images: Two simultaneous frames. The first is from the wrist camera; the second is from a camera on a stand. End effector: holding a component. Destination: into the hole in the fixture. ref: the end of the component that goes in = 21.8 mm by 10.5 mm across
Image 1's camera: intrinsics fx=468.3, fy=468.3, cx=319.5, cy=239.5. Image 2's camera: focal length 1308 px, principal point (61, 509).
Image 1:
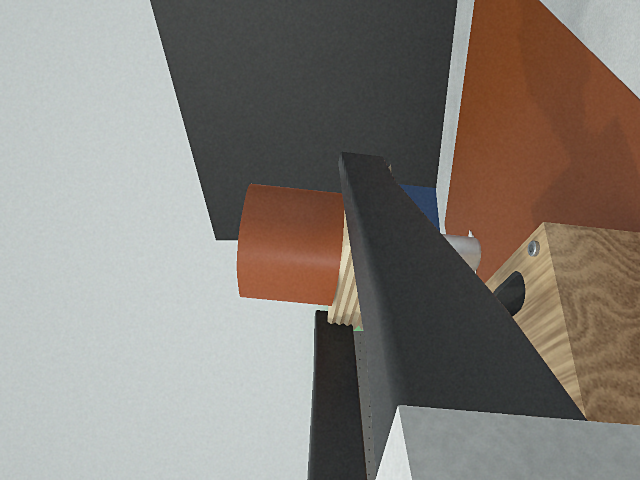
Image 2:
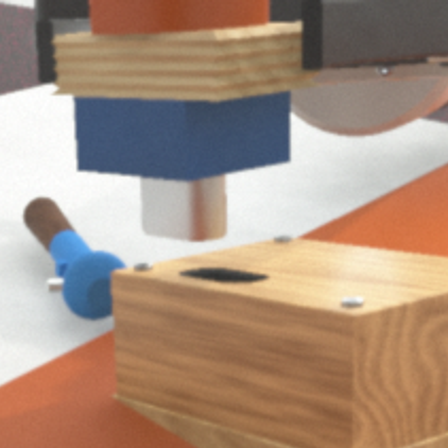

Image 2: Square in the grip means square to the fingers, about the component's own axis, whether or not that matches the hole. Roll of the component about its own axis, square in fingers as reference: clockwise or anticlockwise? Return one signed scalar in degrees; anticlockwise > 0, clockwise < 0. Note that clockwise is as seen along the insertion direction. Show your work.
Across its tip, its midline runs from (167, 238) to (199, 231)
Square in the fingers, that would run from (176, 239) to (191, 230)
So it's rolled about 26° clockwise
Final answer: -26
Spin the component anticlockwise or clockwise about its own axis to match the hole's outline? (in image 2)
Clockwise
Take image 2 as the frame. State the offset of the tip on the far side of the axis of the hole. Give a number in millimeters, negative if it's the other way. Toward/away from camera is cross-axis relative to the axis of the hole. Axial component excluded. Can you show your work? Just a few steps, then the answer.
Image 2: tip at (183, 234), hole at (223, 275)
Image 1: tip at (468, 264), hole at (506, 300)
Let g be the gap along the axis, d the offset away from image 2's camera, and s the offset to the right in image 2
s ≈ -8.5 mm
In image 2 it looks 9.1 mm out along the axis: 0.98 g + 0.19 d = 9.1
In image 1 it looks 11.8 mm out along the axis: 0.9 g - 0.41 d + 0.11 s = 11.8
Solving: g = 10.7 mm, d = -7.5 mm
Final answer: -7.5
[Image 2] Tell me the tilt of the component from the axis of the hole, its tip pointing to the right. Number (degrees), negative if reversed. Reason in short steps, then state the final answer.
Tip at (183, 234)
30 mm back along its center line: (180, 92)
If it were straight, that would be at (179, 92)
The difference has a component of 0.9 px to the right
At about 4.75 px/mm, that's 0.9 / 4.75 = 0.2 mm
Its rear end leans asin(0.2 / 30) = 0° that way
Final answer: 0
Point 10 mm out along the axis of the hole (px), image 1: (474, 296)
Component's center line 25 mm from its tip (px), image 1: (391, 256)
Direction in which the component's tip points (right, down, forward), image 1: [0.99, 0.10, 0.03]
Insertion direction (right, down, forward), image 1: [0.99, 0.11, 0.05]
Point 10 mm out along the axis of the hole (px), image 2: (222, 230)
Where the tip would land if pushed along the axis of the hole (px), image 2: (185, 283)
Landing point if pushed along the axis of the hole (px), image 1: (501, 267)
